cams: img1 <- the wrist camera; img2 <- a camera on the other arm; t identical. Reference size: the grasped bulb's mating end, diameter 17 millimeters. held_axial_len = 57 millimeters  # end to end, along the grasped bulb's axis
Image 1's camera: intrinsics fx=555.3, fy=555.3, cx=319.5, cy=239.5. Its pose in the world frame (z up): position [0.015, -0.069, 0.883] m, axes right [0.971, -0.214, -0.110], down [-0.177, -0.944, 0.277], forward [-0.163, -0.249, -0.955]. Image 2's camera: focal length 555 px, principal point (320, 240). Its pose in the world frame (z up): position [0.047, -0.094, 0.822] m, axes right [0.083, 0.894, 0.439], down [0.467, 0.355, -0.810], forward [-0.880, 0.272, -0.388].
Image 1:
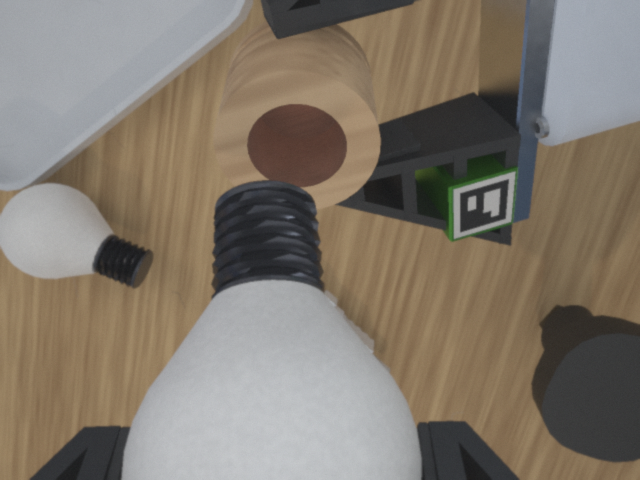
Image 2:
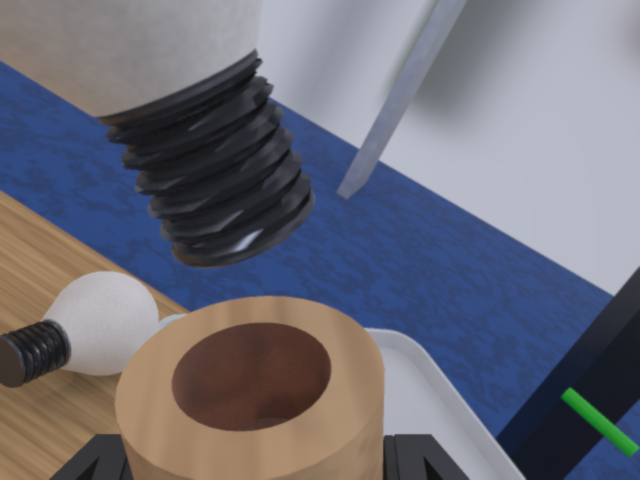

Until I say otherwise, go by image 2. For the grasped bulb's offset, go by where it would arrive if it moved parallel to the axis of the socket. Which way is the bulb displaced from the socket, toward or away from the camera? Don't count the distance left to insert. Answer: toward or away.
away
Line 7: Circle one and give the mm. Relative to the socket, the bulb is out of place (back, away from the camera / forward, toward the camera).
Back, away from the camera, 4.6 mm
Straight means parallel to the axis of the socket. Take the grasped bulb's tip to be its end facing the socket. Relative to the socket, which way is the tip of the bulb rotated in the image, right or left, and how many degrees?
Right, 17.5 degrees
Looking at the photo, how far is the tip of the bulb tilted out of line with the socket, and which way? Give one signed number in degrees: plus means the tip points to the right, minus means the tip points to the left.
17.5°
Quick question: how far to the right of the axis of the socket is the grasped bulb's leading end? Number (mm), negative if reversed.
1.2
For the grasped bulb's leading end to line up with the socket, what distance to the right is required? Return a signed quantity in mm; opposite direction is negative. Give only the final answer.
-1.2
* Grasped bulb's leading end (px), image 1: (265, 207)
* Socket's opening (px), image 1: (297, 148)
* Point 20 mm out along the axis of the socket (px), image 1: (294, 221)
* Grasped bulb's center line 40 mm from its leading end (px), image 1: (275, 472)
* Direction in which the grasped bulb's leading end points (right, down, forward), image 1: [-0.08, -0.87, 0.49]
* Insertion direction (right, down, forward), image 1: [0.00, -0.69, 0.72]
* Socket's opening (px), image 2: (252, 370)
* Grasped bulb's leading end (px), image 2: (246, 225)
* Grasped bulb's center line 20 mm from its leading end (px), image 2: (159, 45)
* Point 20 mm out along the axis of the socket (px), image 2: (233, 213)
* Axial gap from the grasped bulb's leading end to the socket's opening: 16.3 mm
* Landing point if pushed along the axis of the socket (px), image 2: (259, 343)
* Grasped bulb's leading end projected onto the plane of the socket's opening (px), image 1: (271, 150)
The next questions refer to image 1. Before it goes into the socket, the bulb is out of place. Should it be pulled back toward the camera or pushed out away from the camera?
Pulled back
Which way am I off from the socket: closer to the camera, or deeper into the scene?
Deeper into the scene.
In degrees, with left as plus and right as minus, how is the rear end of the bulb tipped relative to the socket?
-6.0°
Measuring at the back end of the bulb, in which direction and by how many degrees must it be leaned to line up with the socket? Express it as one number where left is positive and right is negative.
+6.0°
